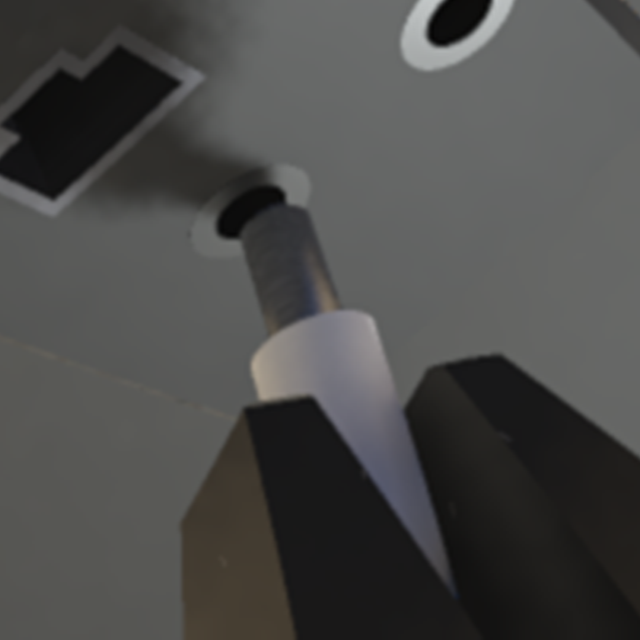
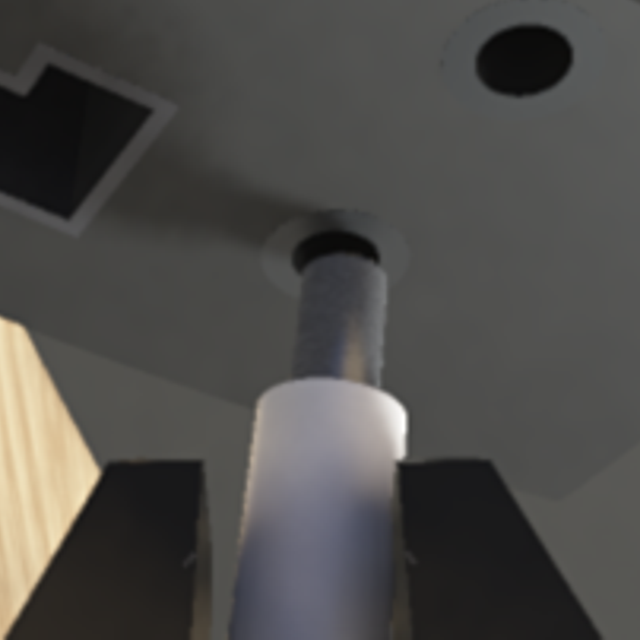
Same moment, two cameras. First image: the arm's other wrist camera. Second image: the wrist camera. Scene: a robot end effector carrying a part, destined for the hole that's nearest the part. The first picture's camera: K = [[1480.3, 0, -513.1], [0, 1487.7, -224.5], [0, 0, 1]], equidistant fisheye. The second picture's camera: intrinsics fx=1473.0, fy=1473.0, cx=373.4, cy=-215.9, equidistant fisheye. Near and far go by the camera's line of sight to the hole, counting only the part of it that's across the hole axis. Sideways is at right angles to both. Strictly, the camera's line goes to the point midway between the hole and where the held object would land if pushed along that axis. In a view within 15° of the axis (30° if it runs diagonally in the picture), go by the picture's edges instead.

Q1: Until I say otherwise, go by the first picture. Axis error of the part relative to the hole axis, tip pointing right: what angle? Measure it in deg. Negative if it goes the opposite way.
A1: 8

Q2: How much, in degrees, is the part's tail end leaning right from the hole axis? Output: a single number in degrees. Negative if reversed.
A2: -8
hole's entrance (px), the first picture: (250, 212)
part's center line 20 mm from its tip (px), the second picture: (318, 547)
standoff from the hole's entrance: 1.8 mm

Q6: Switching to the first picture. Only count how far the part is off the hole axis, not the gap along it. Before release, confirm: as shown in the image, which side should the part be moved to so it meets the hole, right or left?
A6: Left

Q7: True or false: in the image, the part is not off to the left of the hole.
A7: True
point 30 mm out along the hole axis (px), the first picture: (419, 556)
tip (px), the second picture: (345, 269)
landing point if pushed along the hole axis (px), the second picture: (345, 248)
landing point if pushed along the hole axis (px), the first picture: (262, 201)
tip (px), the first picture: (272, 219)
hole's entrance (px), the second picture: (335, 258)
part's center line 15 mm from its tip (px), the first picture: (328, 397)
